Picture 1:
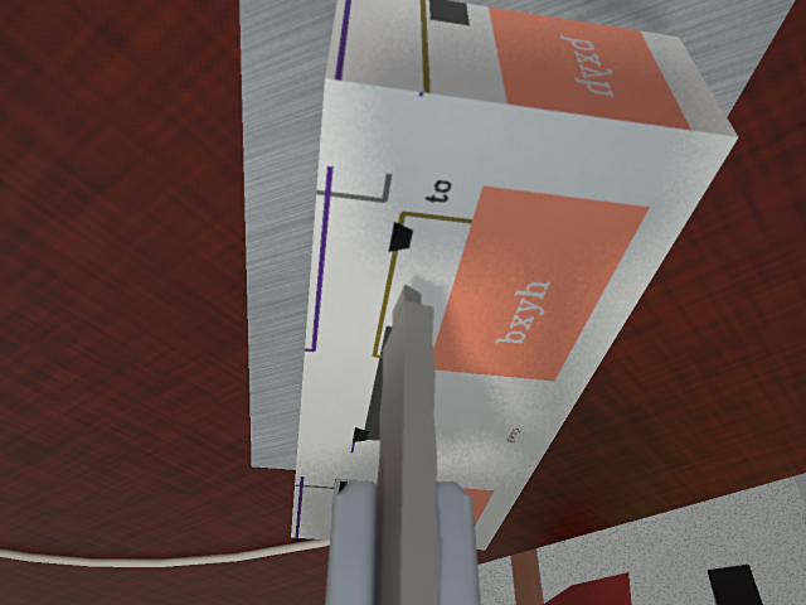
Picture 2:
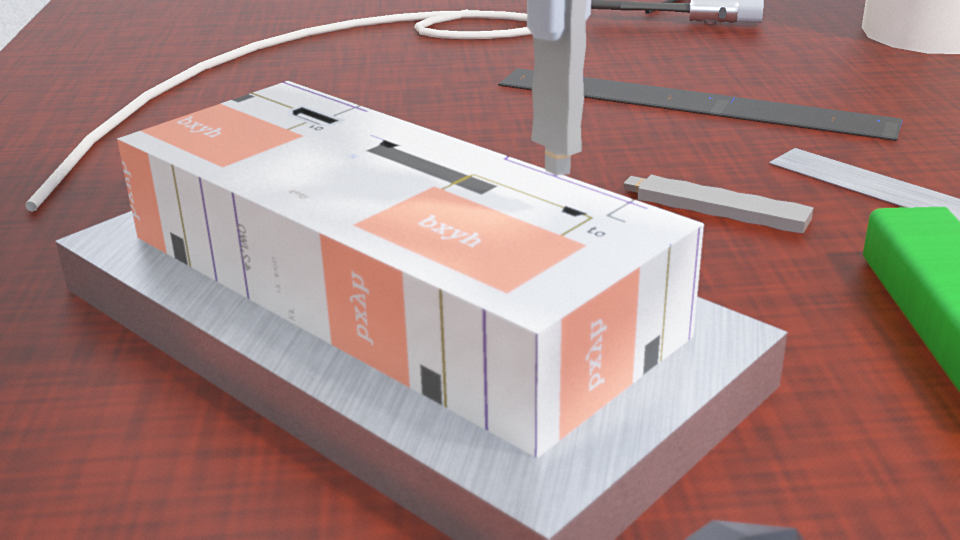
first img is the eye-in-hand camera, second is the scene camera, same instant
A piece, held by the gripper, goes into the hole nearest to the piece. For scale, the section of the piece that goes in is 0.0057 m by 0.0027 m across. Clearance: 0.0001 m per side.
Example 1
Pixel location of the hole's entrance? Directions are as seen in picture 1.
(401, 238)
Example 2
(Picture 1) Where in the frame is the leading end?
(407, 298)
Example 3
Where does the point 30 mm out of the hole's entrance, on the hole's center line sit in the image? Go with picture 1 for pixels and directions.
(400, 414)
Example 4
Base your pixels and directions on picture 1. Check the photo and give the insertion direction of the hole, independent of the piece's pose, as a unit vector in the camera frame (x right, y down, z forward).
[0.00, -0.74, 0.68]
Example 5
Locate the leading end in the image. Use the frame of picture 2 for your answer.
(555, 171)
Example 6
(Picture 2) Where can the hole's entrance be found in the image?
(572, 211)
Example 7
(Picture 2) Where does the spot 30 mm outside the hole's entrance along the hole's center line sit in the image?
(575, 72)
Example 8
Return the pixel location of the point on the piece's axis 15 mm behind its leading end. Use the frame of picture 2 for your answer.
(557, 101)
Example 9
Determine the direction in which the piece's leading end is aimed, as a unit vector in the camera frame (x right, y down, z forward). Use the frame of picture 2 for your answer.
[0.00, 0.87, 0.49]
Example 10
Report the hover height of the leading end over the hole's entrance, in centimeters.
0.9
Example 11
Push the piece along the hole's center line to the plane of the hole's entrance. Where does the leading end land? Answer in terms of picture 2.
(554, 209)
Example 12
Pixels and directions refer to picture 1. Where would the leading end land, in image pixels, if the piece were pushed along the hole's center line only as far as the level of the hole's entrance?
(407, 256)
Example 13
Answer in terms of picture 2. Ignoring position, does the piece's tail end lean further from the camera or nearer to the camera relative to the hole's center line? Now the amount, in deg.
1° further
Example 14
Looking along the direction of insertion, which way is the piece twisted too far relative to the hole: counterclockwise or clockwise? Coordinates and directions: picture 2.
clockwise
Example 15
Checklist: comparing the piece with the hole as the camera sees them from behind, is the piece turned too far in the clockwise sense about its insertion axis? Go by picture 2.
Yes
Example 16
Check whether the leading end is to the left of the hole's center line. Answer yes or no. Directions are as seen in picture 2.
Yes
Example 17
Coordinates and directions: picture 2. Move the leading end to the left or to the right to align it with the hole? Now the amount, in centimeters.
0.4 cm right
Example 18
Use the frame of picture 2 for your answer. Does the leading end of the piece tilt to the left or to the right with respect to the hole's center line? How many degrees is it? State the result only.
1° left
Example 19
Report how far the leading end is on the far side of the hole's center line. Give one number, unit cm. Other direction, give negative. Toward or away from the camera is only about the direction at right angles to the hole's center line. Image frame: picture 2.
0.1
